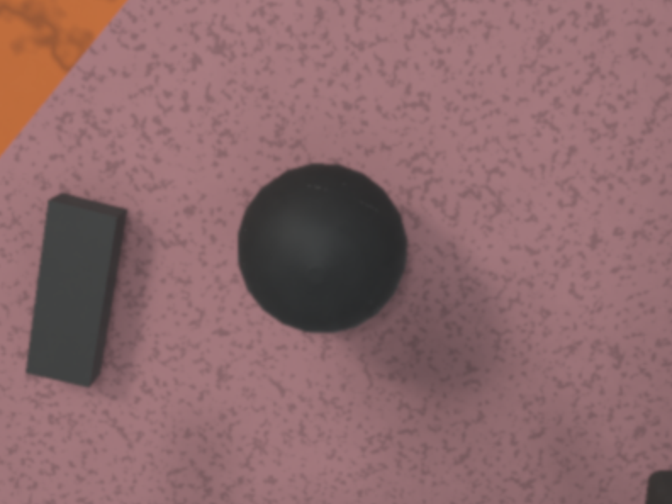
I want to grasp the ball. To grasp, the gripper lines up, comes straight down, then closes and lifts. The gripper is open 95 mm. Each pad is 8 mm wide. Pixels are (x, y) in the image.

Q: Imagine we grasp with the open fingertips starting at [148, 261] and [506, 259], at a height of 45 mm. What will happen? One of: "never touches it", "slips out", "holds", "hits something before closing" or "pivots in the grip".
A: slips out
